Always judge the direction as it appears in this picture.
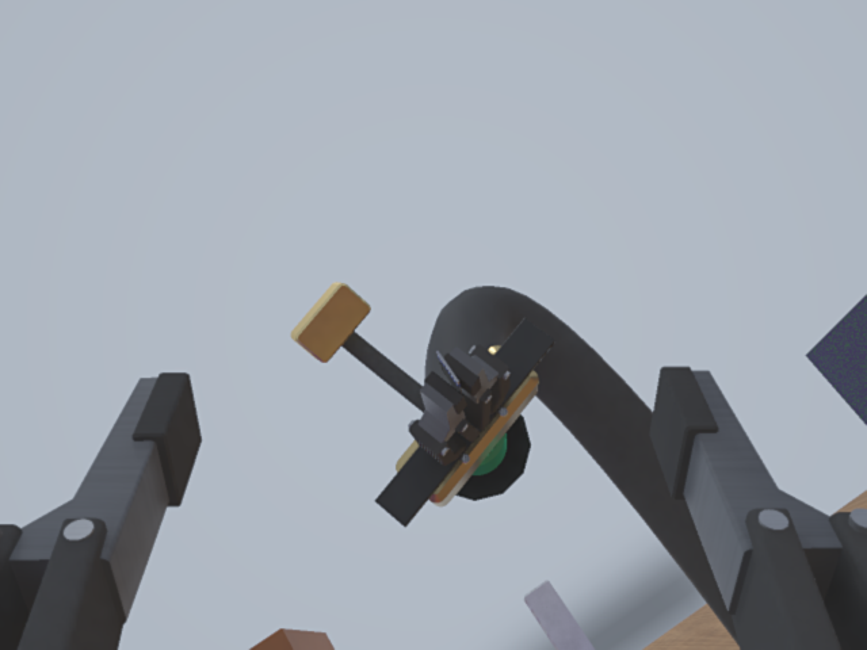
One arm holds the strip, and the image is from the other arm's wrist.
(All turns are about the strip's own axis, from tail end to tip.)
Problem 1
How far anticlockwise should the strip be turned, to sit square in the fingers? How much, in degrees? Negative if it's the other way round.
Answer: 17
